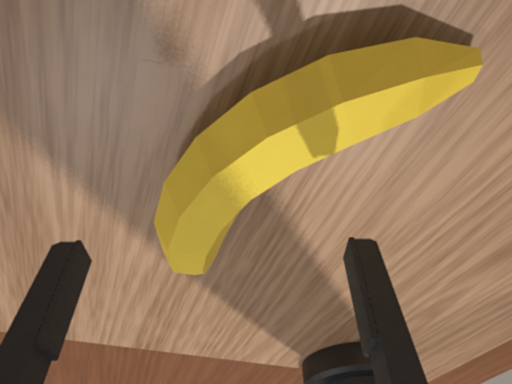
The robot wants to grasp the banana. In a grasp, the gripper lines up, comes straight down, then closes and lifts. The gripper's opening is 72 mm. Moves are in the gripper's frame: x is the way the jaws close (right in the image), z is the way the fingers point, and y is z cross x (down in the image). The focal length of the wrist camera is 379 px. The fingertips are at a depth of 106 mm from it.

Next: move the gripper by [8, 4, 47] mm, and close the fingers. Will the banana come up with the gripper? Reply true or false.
true
